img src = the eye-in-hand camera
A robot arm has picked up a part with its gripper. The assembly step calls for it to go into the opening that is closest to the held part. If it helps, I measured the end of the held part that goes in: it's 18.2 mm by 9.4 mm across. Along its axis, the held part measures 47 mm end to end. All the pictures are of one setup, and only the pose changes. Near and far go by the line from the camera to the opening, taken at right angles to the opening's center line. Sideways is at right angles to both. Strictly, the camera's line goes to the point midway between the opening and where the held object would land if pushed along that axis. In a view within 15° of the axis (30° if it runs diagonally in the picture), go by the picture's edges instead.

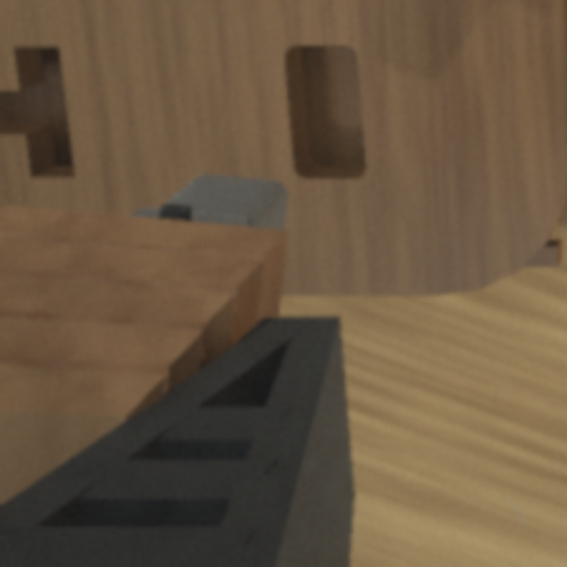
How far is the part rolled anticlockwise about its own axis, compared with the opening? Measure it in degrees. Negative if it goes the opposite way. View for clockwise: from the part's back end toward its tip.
-10
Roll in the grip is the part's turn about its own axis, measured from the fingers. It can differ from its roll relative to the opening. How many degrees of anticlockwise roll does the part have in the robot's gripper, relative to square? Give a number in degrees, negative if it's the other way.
-10
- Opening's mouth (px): (325, 113)
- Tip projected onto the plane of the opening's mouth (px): (360, 160)
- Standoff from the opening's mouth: 29.2 mm

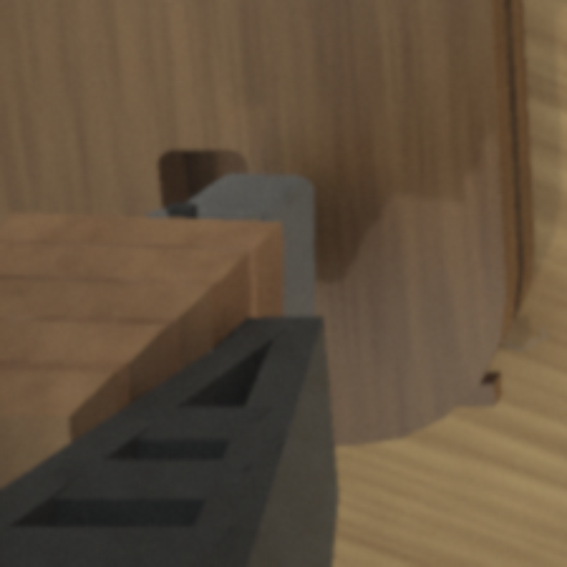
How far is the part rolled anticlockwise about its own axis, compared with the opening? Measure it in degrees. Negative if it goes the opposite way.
-4
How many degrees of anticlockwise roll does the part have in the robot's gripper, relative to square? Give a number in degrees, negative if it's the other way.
-4
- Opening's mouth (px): (209, 230)
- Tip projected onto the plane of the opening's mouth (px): (293, 234)
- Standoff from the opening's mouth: 4.6 mm

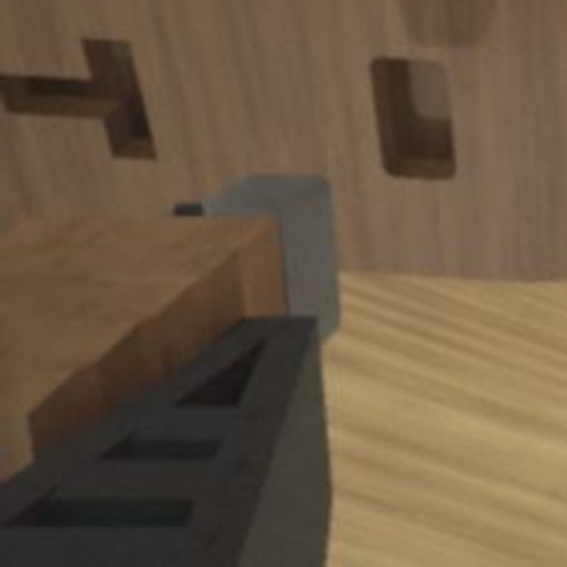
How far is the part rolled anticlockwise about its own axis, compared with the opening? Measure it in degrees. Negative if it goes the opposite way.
4
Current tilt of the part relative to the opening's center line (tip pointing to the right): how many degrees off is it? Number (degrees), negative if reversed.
9
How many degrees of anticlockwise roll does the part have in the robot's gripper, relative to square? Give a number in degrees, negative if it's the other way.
0
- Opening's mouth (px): (414, 120)
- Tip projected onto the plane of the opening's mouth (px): (389, 119)
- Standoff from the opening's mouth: 25.6 mm

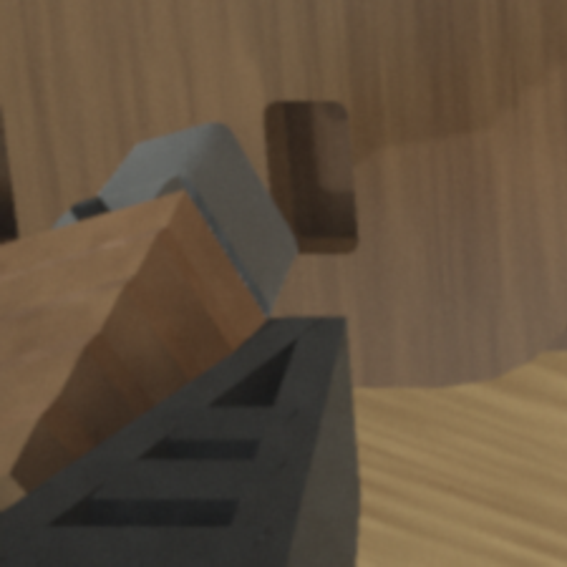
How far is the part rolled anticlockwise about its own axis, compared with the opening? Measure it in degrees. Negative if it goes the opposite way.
14
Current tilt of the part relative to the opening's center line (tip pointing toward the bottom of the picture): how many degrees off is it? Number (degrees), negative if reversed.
-18
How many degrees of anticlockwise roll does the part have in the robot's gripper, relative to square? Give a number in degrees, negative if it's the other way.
13
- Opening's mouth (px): (311, 178)
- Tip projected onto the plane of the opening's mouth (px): (279, 160)
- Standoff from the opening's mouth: 11.3 mm

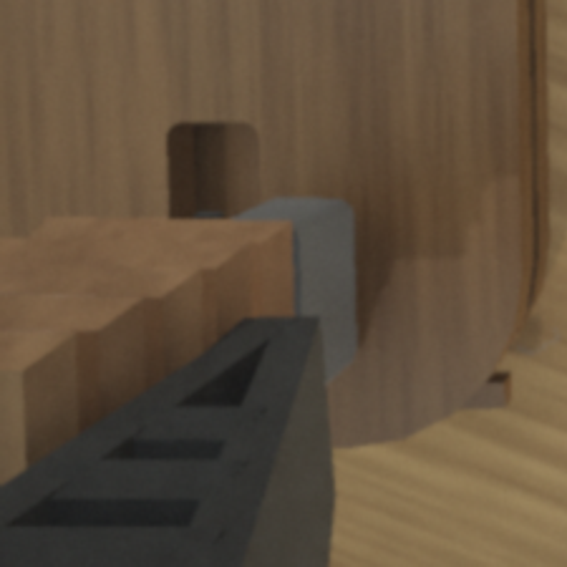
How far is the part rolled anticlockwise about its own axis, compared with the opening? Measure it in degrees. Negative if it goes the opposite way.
0
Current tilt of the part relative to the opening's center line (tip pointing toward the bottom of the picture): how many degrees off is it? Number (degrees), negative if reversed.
2
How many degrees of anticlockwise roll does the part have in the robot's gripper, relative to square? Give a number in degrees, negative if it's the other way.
0
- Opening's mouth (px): (215, 208)
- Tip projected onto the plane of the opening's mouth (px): (316, 278)
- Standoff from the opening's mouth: 0.4 mm

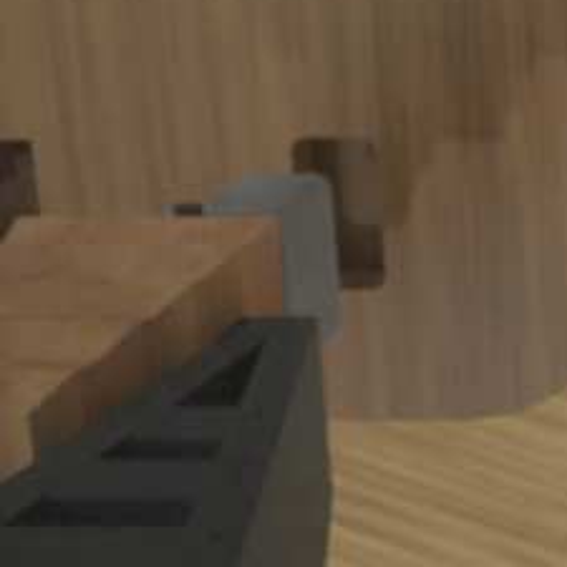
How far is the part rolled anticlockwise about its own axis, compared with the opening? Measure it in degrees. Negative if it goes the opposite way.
0
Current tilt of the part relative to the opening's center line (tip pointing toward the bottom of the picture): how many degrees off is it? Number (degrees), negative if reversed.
0
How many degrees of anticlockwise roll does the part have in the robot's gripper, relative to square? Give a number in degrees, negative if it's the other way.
0
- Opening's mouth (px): (338, 214)
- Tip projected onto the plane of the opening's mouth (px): (338, 214)
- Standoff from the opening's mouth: 10.0 mm

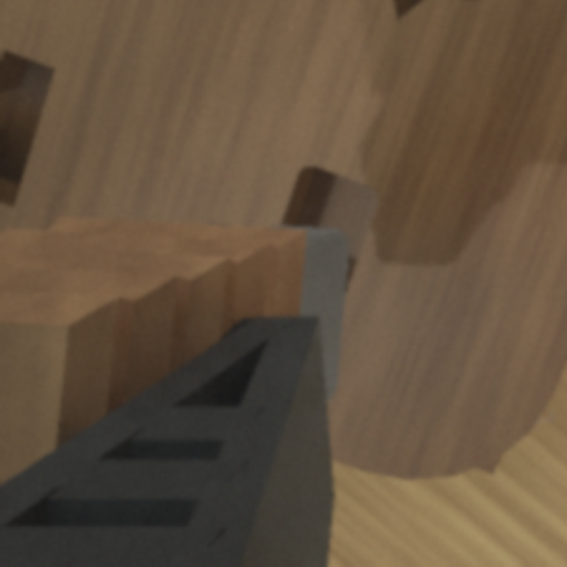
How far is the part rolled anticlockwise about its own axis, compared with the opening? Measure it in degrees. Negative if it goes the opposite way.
20
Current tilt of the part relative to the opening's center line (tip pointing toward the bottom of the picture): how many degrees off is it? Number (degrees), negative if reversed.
11
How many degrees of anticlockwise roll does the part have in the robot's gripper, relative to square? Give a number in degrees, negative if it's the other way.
-3
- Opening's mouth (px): (318, 245)
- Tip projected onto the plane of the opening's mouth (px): (355, 259)
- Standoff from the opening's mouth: 12.4 mm

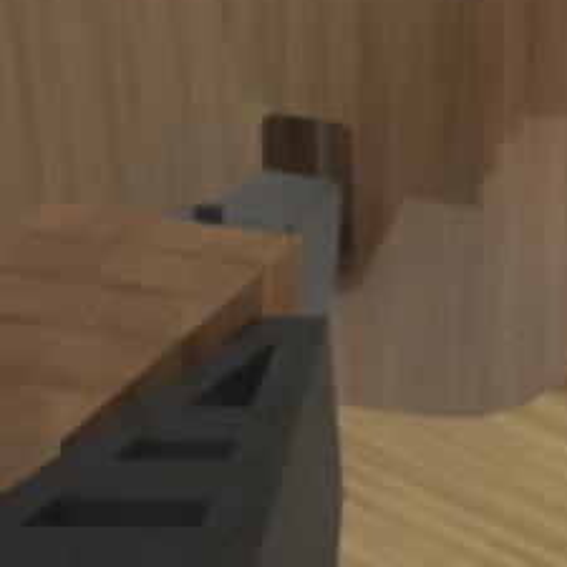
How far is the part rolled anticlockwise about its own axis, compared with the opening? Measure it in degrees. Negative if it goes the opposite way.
-1
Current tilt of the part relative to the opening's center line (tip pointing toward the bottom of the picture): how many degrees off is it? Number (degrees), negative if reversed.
3
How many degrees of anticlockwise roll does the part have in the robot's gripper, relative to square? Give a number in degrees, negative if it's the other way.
-9
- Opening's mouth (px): (308, 196)
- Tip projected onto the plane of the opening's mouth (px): (307, 239)
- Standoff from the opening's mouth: 2.5 mm
